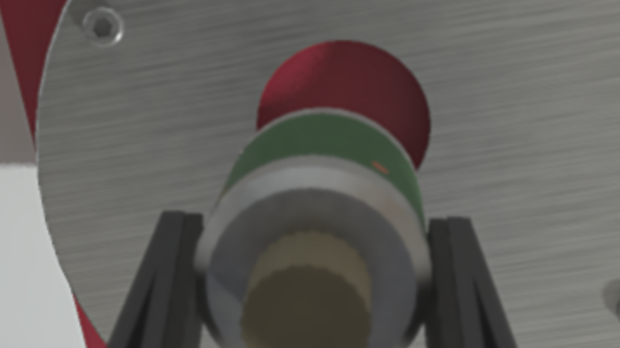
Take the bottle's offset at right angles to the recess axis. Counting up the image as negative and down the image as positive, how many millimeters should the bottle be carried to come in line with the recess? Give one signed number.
-4.9 mm
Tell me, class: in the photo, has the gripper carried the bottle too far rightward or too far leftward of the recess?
It has carried it too far leftward.
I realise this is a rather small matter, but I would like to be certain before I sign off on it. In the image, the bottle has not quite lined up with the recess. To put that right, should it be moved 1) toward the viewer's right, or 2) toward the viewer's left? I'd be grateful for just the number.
1
